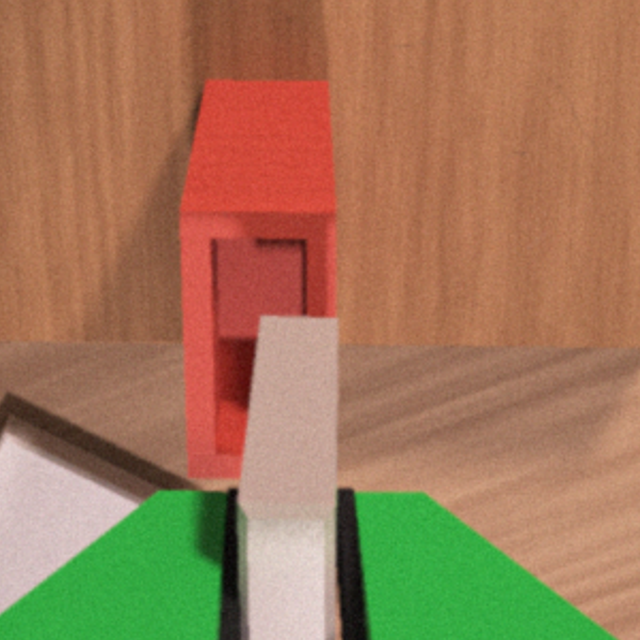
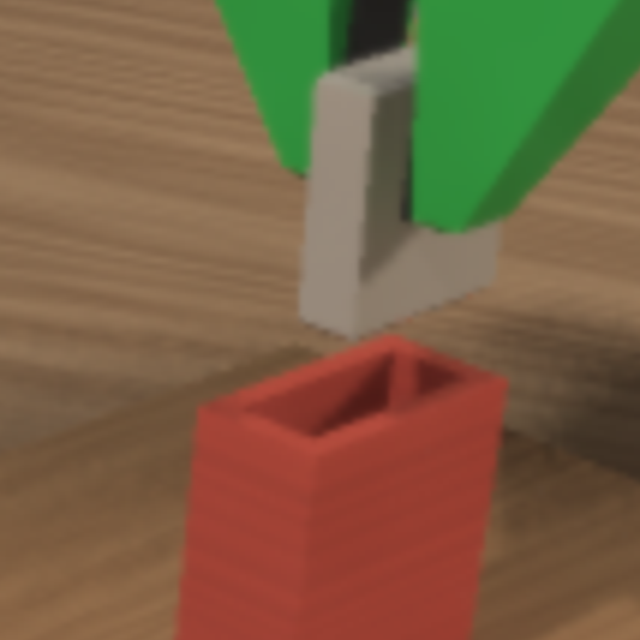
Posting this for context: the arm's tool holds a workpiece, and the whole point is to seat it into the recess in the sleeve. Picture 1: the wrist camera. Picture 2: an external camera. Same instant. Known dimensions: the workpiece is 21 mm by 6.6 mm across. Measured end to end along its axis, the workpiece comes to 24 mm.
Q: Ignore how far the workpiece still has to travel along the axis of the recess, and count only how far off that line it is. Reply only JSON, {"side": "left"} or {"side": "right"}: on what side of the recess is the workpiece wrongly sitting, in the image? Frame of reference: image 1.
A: {"side": "right"}
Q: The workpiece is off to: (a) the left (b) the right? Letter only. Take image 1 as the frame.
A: b
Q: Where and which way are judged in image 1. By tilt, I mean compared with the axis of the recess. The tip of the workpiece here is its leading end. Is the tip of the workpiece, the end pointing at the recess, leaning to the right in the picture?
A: Yes
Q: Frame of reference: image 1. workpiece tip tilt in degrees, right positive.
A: 2
